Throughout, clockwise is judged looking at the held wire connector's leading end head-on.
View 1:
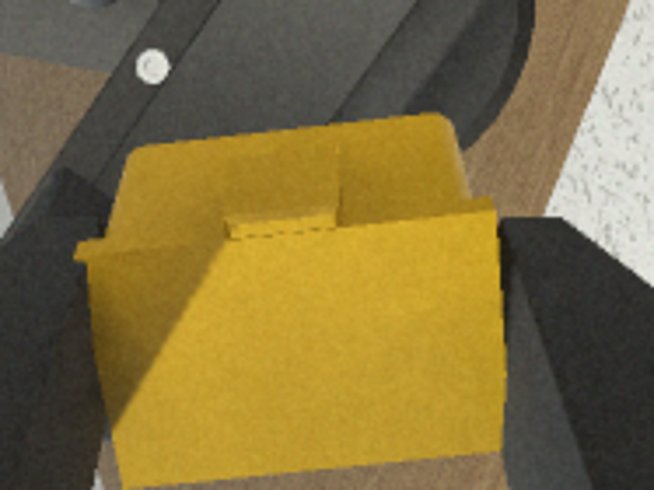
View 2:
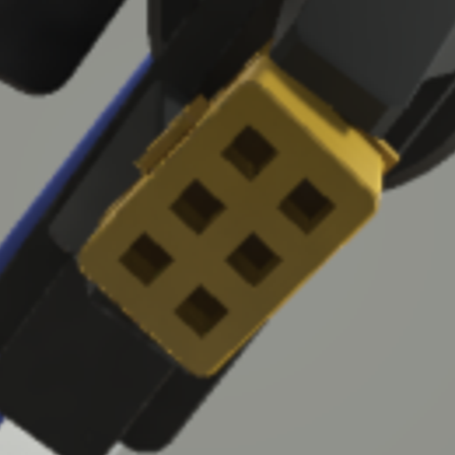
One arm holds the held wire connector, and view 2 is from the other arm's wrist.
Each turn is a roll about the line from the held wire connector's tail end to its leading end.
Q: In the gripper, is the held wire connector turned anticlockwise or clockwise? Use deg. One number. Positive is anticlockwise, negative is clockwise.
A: -7

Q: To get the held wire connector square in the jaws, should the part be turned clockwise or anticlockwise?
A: anticlockwise
